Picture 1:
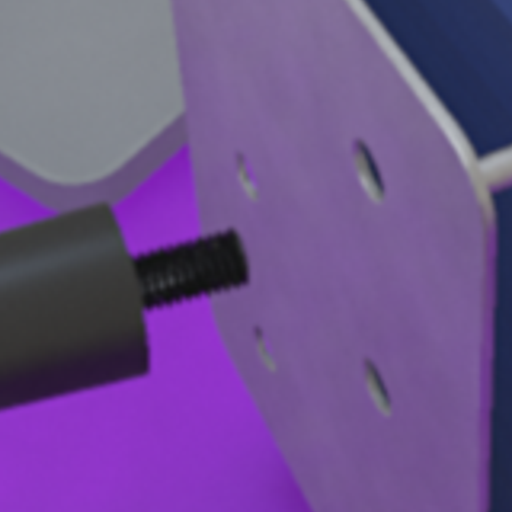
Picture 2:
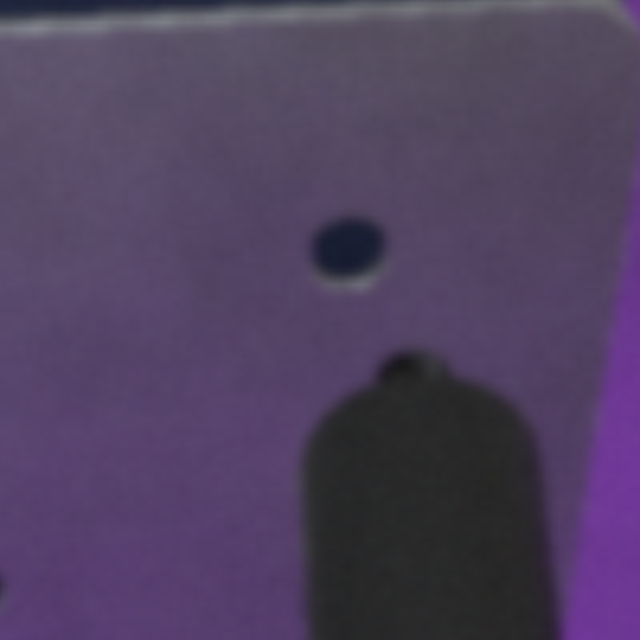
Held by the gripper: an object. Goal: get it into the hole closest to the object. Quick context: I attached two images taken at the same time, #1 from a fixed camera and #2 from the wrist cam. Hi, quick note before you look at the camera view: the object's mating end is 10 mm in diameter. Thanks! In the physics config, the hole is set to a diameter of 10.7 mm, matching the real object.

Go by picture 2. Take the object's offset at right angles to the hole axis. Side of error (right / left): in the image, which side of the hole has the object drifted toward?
Right
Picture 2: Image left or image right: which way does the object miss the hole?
Image right
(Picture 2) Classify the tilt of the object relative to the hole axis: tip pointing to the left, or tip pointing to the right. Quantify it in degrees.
Right, 4°
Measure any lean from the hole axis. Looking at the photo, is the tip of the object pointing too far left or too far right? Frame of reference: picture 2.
It's pointing too far right.
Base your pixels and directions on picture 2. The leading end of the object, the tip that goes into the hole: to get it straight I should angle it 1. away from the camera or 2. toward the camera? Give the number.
2
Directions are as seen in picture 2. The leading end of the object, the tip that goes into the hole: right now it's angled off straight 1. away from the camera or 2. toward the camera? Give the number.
1
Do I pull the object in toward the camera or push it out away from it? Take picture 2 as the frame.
Pull it in toward the camera, 3 mm.
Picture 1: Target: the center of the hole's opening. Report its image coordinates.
[368, 170]
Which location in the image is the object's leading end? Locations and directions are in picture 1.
[240, 256]
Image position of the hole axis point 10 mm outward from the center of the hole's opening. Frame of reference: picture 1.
[313, 192]
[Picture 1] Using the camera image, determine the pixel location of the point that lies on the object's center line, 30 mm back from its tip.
[57, 305]
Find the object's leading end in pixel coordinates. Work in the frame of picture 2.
[412, 380]
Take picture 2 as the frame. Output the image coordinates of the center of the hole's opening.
[348, 253]
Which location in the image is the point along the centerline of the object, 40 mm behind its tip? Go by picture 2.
[429, 594]
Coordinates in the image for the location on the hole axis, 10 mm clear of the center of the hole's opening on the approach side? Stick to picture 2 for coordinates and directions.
[356, 296]
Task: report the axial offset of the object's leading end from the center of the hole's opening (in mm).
25 mm
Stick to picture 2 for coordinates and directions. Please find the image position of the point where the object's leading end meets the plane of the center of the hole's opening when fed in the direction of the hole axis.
[387, 262]
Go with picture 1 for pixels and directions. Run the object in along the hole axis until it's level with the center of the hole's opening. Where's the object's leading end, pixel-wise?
[383, 200]
